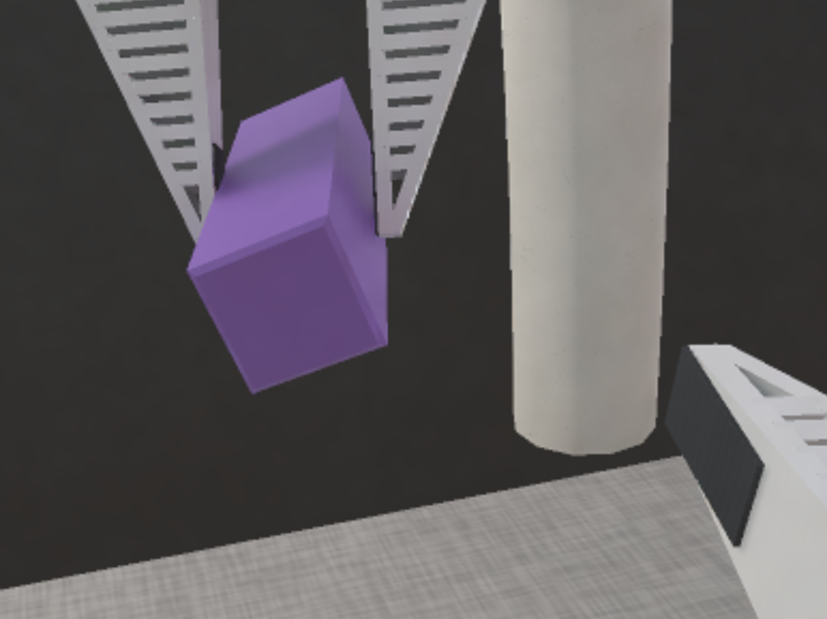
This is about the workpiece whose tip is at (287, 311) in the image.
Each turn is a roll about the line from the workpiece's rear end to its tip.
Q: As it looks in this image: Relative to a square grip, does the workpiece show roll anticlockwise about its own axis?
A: Yes
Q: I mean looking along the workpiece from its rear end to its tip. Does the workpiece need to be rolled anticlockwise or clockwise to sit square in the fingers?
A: Anticlockwise
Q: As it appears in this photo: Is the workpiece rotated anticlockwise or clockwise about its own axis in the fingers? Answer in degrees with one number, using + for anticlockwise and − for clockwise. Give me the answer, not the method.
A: 19
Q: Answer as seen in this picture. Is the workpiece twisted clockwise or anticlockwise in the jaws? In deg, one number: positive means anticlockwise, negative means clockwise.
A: 19
